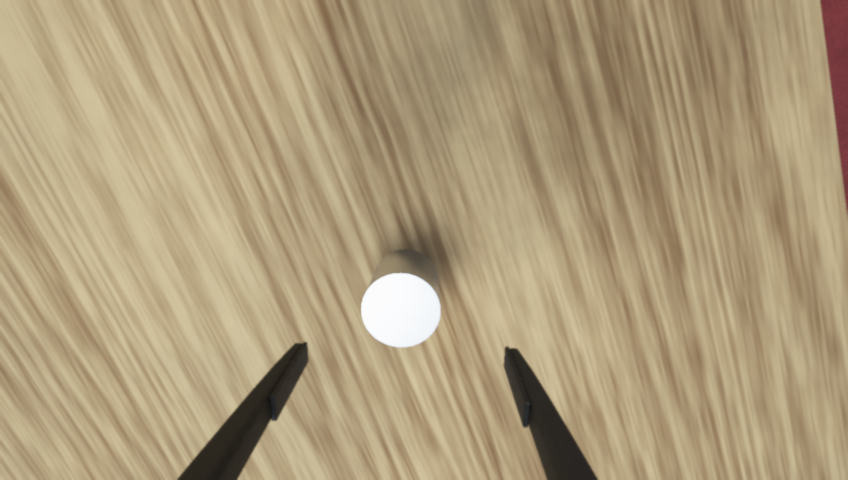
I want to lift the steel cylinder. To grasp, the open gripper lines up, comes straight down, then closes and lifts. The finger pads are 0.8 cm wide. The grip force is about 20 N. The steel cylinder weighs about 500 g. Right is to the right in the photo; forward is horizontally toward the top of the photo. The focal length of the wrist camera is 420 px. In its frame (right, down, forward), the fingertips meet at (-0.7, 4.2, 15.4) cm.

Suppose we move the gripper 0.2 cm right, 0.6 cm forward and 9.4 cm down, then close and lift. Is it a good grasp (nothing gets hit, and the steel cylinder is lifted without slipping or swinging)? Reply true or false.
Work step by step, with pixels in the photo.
Open fingertips: (356, 262) and (480, 265)
Their height above the table: 2.0 cm
Way in: clear.
The fingers overlap it by 2.8 cm from their tips.
They only catch its edge, so the first finger pushes it aside.
Answer: false

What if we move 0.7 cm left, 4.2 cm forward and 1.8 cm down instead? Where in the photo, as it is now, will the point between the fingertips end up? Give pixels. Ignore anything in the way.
(389, 231)

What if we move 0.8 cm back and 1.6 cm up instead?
(403, 397)

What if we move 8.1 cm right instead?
(628, 355)
